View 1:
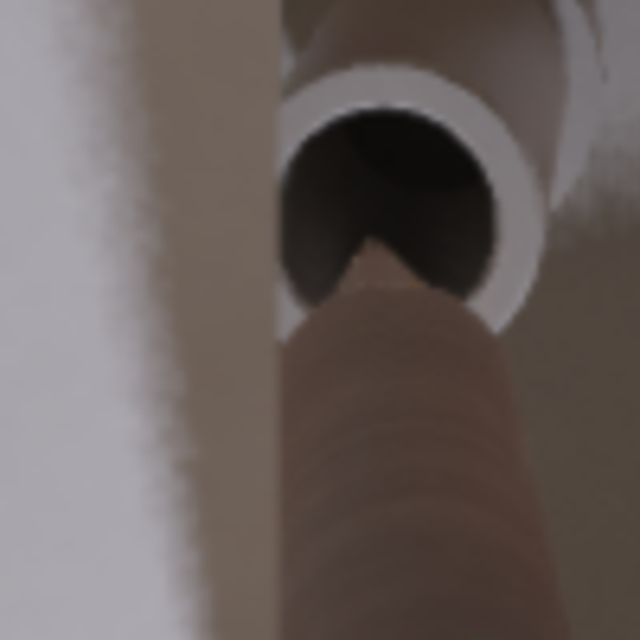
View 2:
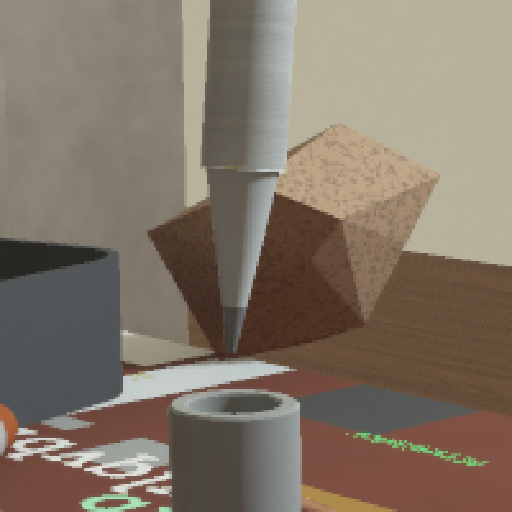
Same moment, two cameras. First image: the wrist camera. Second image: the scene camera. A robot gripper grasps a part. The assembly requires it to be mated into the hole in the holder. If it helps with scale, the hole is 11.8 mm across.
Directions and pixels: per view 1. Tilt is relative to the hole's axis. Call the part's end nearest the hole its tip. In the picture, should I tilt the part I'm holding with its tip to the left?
No

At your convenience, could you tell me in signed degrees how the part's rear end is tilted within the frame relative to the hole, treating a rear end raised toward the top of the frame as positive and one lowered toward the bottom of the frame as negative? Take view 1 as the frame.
-3°

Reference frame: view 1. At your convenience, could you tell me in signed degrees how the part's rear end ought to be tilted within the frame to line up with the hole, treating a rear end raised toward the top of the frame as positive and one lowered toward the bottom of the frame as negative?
+3°
